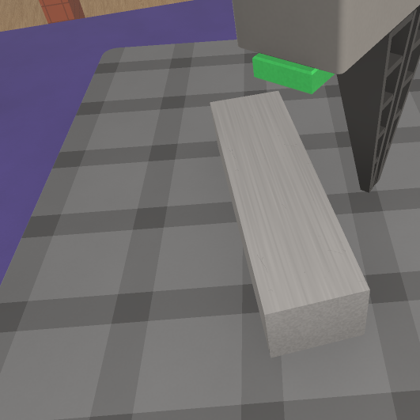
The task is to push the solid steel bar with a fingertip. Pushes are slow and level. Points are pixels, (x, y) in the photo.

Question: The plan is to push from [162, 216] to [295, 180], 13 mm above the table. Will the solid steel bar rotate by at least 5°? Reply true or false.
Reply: true
